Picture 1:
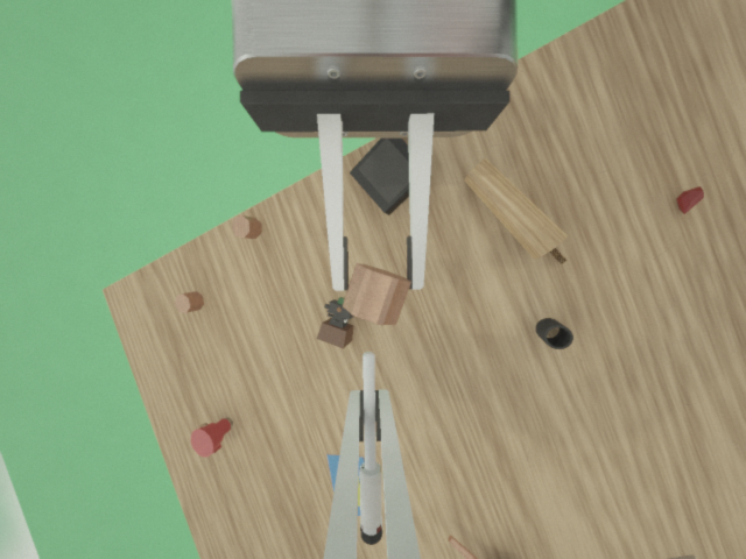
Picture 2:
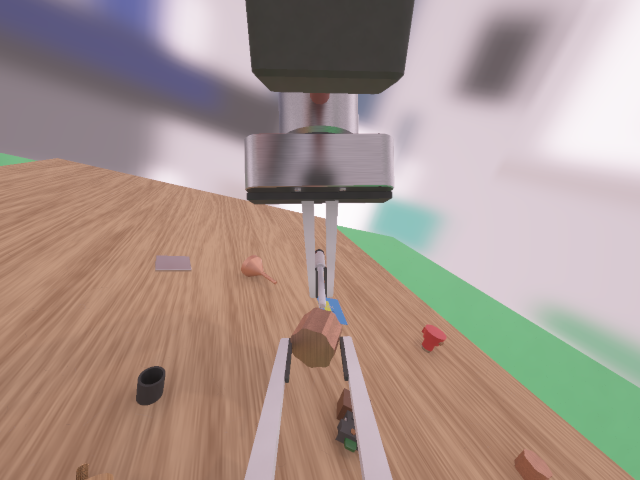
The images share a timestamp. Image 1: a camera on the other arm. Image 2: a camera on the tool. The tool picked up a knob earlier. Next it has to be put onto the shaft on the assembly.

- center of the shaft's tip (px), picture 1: (368, 352)
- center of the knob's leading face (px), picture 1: (369, 314)
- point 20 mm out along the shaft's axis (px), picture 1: (368, 311)
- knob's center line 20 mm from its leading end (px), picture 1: (382, 274)
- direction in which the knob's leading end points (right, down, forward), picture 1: [-0.31, 0.94, 0.12]
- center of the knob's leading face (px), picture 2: (322, 325)
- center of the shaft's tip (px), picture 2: (322, 306)
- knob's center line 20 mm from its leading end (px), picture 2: (312, 347)
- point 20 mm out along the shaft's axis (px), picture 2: (323, 325)
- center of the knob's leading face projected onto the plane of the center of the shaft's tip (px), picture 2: (321, 307)
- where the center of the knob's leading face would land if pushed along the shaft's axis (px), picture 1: (370, 352)

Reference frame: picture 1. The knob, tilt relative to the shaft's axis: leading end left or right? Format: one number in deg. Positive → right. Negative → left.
-19

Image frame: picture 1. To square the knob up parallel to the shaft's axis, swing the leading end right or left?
right

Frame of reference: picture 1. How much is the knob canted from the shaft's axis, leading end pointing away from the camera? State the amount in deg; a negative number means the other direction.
4

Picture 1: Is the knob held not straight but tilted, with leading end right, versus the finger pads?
no

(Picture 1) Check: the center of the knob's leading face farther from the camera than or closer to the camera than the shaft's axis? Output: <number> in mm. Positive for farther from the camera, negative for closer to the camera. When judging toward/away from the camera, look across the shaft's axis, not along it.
1.1

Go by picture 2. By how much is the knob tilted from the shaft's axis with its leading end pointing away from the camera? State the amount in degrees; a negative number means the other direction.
5

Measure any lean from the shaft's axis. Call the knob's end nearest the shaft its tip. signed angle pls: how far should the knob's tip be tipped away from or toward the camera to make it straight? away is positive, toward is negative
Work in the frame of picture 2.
-5°

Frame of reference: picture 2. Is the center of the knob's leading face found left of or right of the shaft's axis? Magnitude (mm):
left, 0.9 mm

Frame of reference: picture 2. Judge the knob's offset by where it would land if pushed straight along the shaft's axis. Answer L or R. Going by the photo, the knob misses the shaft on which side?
L
